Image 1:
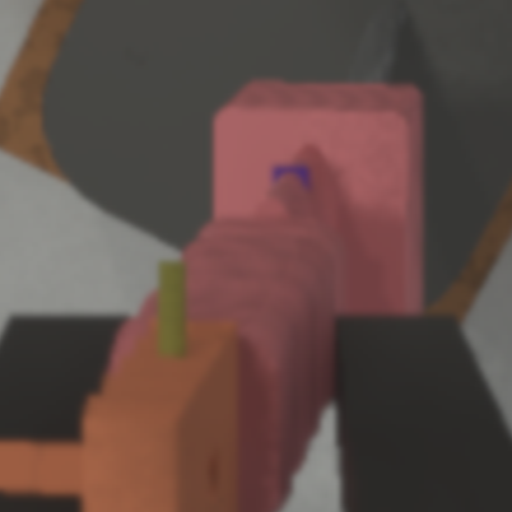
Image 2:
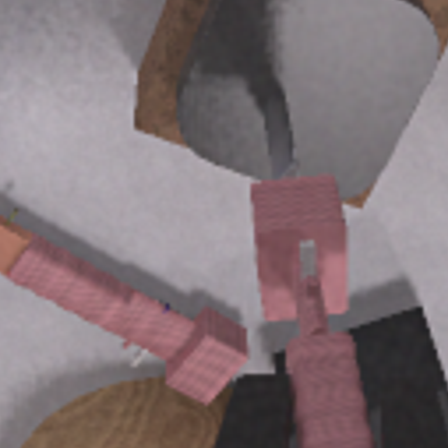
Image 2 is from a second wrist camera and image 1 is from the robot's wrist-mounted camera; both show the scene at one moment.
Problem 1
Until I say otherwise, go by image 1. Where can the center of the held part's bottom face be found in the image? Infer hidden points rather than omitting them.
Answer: (331, 204)
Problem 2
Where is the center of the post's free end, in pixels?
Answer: (349, 147)
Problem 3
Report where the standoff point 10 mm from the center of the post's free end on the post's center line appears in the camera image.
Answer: (336, 197)
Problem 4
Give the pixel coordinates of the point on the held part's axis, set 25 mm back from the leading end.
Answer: (277, 294)
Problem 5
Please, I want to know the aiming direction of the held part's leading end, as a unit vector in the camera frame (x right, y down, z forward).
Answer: [0.16, -0.08, 0.98]
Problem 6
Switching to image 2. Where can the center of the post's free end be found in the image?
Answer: (287, 184)
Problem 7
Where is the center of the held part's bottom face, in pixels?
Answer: (294, 222)
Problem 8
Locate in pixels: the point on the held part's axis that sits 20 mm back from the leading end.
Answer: (312, 320)
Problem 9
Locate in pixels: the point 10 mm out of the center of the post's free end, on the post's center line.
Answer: (292, 217)
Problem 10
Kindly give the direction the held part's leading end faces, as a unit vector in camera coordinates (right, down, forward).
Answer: [-0.16, -0.65, 0.75]
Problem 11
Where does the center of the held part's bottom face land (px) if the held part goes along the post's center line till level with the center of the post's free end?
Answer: (288, 184)
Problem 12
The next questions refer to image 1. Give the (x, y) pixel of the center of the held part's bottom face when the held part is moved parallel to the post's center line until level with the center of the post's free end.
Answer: (347, 147)
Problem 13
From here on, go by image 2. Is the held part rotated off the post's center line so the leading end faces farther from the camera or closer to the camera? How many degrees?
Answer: 9 degrees closer
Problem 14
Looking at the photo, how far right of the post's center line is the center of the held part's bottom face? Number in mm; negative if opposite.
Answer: +0.2
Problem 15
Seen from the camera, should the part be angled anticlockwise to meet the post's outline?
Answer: No
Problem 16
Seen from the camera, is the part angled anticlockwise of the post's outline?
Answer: Yes
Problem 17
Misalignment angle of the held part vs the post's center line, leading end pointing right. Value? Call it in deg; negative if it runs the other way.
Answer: -1
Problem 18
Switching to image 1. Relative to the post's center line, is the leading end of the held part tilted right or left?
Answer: right
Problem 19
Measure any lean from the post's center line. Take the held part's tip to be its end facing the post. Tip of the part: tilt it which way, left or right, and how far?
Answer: 4° to the left
